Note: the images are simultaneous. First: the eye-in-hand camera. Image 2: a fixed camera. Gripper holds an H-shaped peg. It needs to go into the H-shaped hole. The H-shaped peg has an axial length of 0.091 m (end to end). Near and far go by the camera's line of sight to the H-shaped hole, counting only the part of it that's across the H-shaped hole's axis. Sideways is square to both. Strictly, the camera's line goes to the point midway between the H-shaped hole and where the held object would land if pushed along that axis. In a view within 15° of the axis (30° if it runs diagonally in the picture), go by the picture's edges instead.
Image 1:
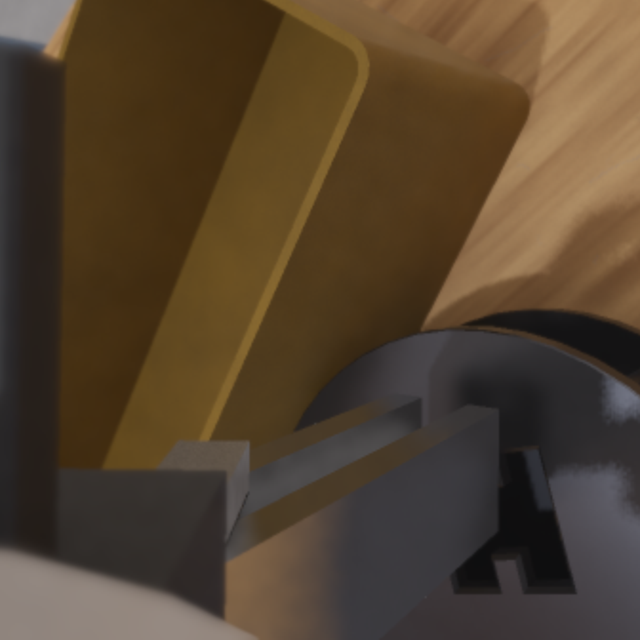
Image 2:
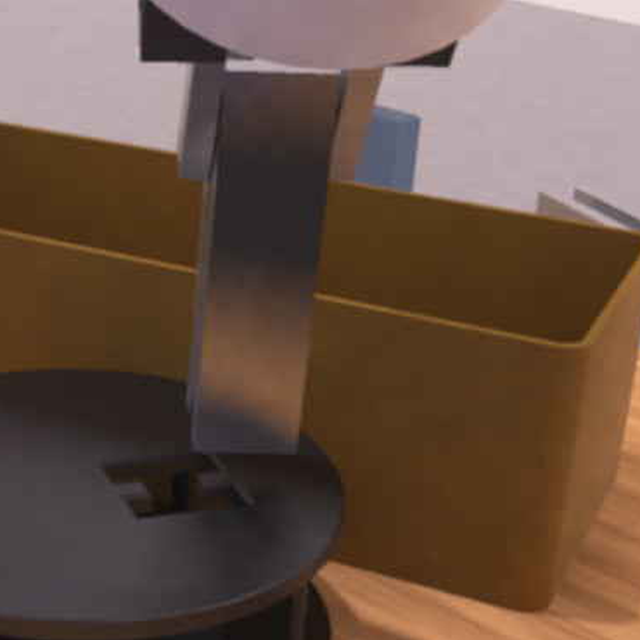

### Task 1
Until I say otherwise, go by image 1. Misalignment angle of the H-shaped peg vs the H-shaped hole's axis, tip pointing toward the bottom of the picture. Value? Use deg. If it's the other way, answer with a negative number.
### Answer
-2
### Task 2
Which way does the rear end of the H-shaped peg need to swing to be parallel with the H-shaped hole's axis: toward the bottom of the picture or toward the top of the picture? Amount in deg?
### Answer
2° up
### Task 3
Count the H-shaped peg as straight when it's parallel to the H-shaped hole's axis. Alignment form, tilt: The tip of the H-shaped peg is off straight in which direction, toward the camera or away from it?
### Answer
The tip is off straight by 4° away from the camera.
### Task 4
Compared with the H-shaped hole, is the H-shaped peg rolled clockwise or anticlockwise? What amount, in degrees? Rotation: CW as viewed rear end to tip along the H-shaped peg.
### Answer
16° clockwise
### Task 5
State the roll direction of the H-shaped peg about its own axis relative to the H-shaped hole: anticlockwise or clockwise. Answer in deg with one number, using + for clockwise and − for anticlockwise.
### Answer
+16
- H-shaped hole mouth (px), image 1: (495, 522)
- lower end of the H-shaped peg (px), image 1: (443, 459)
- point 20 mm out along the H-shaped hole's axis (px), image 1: (447, 556)
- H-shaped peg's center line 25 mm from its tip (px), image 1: (382, 497)
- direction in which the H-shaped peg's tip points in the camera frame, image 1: [0.51, 0.04, 0.86]
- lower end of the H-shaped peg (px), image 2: (239, 426)
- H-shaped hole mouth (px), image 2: (174, 482)
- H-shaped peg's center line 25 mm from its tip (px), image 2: (249, 333)
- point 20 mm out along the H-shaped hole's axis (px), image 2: (179, 406)
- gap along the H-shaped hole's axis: 12.2 mm
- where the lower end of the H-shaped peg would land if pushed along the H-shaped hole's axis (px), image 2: (236, 472)
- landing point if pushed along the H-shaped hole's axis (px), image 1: (472, 444)
